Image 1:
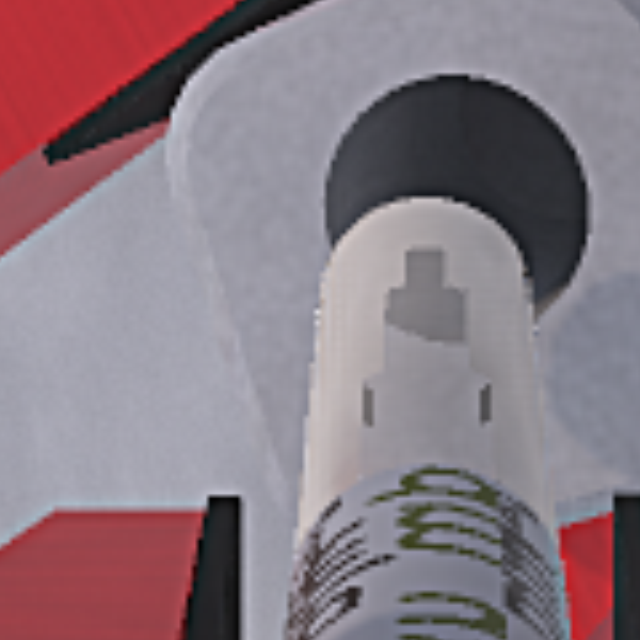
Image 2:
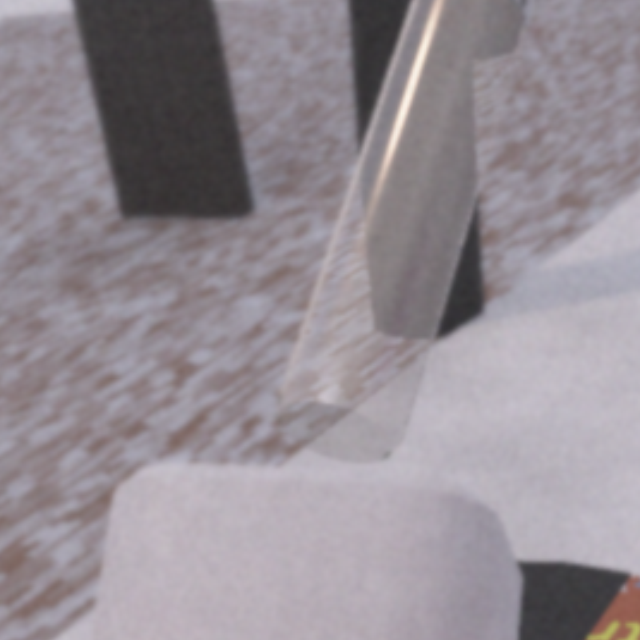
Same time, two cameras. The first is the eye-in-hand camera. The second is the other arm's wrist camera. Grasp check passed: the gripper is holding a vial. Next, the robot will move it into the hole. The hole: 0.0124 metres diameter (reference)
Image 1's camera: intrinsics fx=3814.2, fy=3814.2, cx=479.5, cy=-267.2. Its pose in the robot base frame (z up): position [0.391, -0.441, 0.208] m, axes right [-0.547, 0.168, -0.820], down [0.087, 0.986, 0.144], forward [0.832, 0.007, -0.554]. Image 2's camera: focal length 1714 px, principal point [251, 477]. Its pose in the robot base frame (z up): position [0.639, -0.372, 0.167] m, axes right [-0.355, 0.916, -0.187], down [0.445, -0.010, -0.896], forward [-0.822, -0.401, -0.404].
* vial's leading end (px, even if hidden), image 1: [425, 295]
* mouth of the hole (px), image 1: [456, 209]
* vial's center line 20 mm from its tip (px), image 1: [426, 431]
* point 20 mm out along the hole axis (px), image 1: [368, 287]
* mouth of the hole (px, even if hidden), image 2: [292, 522]
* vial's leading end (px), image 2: [336, 433]
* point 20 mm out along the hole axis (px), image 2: [325, 267]
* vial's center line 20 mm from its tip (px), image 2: [408, 207]
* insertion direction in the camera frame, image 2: [-0.13, 0.94, -0.31]
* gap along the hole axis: 6 mm
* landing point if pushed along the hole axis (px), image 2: [325, 519]
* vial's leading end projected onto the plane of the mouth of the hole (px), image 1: [451, 269]

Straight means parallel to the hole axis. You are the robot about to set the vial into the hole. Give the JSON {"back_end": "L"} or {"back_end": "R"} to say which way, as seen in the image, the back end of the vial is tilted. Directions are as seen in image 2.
{"back_end": "R"}

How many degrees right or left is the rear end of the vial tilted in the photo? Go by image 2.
10° right.

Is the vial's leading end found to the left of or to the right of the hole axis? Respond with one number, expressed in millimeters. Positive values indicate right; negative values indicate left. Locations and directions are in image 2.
2

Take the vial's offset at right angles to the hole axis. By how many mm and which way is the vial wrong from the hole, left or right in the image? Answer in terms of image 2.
2 mm right

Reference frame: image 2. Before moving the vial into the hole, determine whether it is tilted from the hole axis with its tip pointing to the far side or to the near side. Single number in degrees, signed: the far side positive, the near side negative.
-7

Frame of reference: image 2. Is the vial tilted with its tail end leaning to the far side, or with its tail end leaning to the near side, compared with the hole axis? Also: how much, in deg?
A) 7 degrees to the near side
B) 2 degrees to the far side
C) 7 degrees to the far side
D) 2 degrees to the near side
C

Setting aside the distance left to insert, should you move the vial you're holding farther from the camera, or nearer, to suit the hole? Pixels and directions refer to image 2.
Farther

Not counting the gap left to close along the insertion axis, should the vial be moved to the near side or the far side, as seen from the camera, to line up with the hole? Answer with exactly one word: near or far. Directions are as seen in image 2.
far

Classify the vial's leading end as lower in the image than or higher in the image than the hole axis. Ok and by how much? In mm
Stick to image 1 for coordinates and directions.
3 mm lower
